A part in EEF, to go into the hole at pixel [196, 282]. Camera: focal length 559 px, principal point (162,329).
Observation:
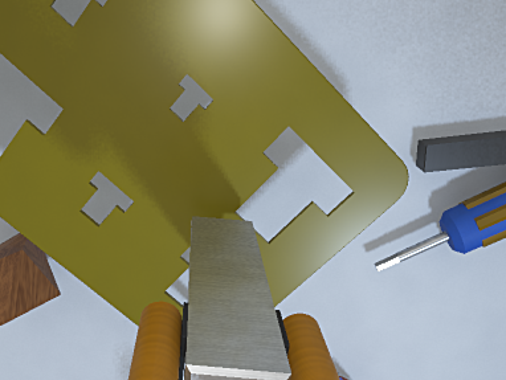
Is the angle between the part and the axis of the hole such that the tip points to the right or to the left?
Left

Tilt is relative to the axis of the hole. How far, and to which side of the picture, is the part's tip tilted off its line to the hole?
2° to the left

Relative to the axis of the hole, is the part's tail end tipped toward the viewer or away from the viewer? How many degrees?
1 degree toward

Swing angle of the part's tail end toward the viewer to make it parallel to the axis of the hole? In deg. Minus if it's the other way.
-1

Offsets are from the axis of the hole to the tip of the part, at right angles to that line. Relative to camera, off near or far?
Near

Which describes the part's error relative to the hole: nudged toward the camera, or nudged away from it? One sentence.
It's nudged toward the camera.

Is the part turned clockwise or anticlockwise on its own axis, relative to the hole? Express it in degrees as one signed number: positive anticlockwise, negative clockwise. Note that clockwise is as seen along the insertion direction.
+37

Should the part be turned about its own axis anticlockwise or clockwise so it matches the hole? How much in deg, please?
37 degrees clockwise

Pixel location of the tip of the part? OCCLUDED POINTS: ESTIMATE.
(218,245)

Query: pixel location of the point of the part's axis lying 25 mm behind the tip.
(220,272)

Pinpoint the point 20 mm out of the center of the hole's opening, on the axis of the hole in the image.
(194,305)

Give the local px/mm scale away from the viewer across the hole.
2.3

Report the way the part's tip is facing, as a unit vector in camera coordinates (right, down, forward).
[0.06, -0.48, 0.87]

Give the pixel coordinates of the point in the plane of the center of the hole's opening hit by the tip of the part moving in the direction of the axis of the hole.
(218,236)

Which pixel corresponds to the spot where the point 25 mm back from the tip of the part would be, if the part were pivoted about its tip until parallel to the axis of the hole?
(218,273)
